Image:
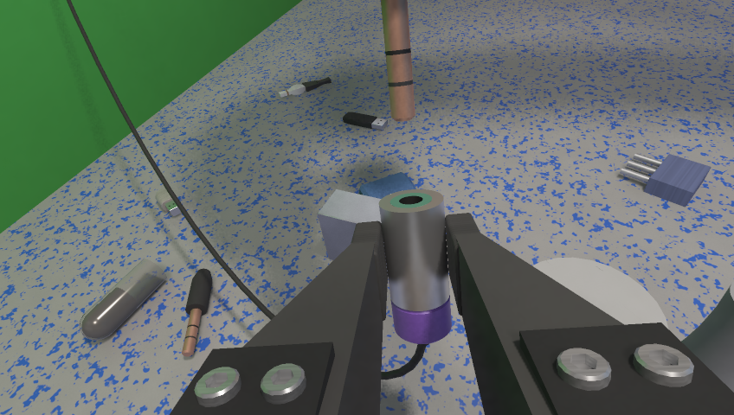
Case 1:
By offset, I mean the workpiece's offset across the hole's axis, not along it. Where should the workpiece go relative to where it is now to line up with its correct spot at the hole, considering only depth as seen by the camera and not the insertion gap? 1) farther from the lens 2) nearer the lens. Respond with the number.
2
